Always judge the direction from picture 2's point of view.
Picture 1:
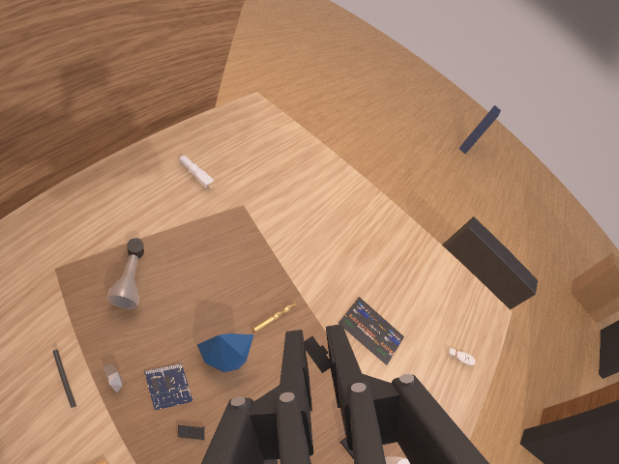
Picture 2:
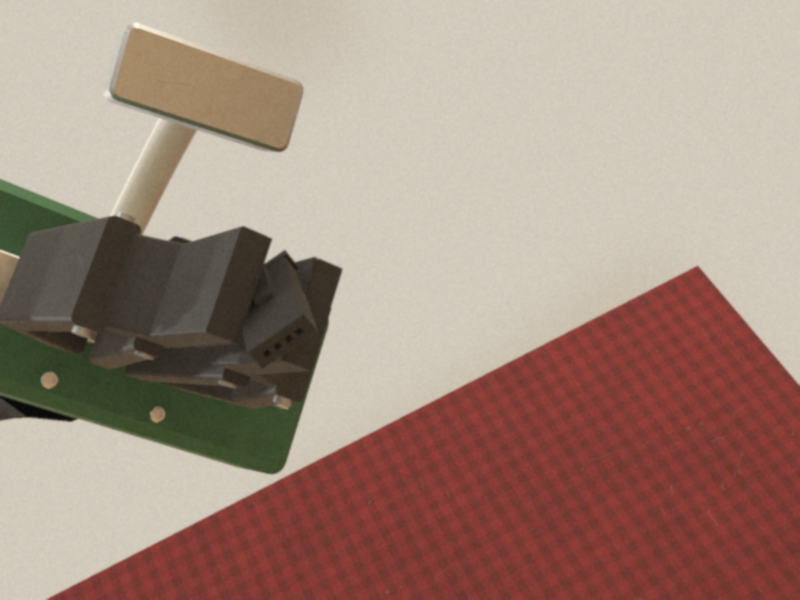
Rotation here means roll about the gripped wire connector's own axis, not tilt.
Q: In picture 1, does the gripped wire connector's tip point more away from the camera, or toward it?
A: away

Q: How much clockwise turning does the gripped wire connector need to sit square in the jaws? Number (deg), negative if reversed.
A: -27
